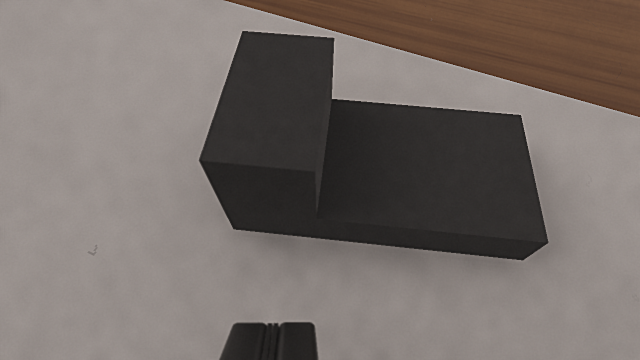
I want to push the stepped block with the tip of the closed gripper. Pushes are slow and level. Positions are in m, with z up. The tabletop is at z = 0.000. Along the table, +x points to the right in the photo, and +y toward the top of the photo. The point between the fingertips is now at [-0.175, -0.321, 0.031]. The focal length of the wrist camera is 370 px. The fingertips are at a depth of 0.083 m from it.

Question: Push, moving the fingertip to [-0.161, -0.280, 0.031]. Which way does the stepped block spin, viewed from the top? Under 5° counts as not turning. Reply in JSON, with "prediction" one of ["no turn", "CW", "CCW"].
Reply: {"prediction": "no turn"}

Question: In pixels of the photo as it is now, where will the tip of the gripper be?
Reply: [332, 182]

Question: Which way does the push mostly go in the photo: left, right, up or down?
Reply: up

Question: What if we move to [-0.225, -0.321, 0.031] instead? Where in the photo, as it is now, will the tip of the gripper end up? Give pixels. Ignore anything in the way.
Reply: [49, 338]

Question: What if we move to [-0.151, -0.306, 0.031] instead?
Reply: [374, 275]

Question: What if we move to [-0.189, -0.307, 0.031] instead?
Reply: [220, 276]
